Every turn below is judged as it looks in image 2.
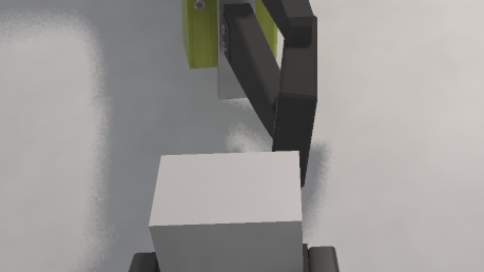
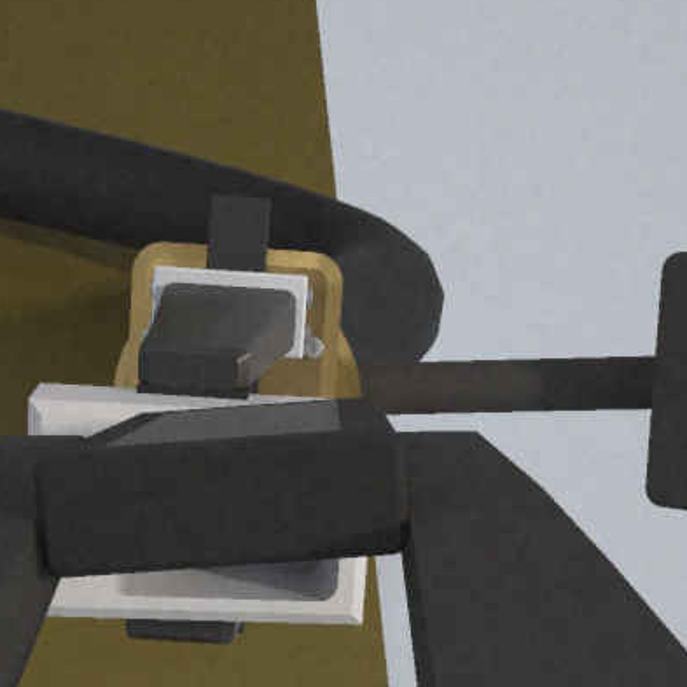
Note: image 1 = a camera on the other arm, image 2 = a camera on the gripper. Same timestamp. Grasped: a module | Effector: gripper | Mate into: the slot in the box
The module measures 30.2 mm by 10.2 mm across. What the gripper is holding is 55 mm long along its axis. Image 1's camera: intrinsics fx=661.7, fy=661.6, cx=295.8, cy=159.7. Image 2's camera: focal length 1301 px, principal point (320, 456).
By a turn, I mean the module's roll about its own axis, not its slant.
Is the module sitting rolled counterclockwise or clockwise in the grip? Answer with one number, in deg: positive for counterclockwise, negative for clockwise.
3
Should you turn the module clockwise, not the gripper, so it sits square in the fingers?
Yes
